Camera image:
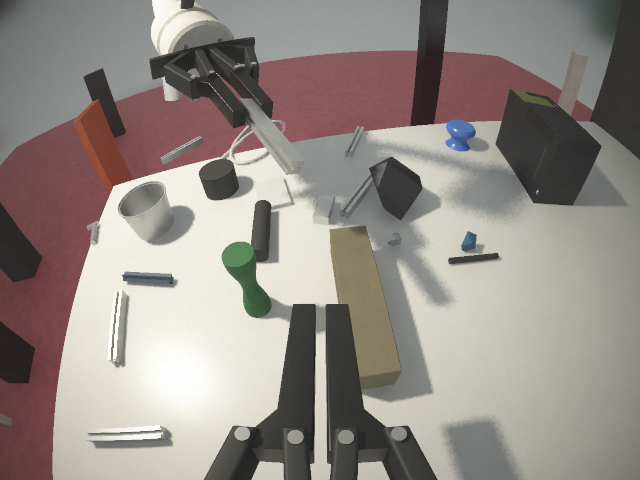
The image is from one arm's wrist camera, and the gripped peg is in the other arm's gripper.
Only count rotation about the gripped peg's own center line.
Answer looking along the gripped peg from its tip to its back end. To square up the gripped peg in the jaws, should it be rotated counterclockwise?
Yes
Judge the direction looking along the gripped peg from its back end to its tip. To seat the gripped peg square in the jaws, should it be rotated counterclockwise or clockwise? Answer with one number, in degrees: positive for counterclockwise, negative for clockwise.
-15
